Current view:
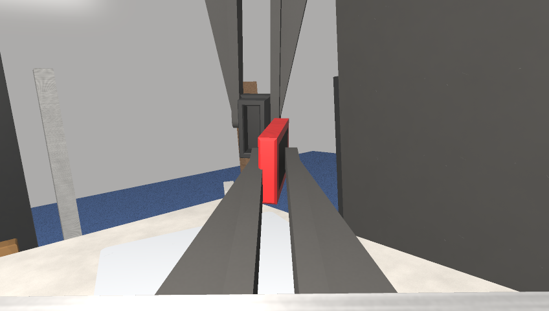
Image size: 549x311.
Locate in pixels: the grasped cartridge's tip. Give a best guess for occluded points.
[281, 143]

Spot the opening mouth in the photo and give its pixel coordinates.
[251, 130]

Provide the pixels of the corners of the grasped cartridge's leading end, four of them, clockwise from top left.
[276, 119], [287, 119], [286, 167], [276, 166]

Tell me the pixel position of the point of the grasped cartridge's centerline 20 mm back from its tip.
[275, 155]

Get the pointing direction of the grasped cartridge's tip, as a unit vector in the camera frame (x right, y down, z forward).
[0.15, -0.28, 0.95]

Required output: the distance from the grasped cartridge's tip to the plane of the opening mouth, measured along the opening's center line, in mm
28.0

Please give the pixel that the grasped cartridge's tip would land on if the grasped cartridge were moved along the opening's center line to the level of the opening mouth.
[288, 131]

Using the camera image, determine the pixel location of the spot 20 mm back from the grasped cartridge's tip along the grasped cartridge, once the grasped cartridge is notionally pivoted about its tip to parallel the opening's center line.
[275, 155]

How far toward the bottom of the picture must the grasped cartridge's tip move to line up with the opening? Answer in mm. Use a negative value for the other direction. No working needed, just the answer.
-0.1

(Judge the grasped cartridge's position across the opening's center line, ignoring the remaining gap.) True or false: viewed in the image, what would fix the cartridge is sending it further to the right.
False

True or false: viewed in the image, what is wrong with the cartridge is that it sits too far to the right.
True

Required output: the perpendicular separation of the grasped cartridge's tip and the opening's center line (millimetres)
20.9
